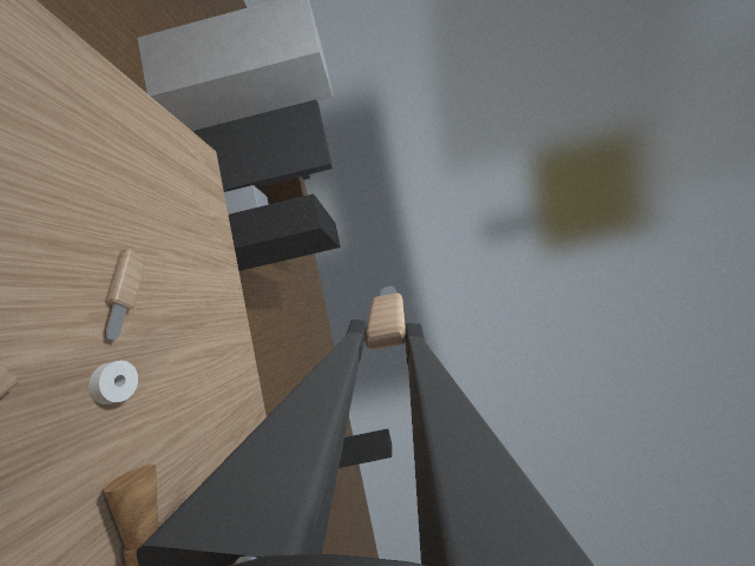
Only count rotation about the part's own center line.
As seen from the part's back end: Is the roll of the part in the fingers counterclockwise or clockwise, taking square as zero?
counterclockwise
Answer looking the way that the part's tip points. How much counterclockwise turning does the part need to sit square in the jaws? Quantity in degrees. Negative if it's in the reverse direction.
-16
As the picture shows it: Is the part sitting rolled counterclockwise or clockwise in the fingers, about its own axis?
counterclockwise
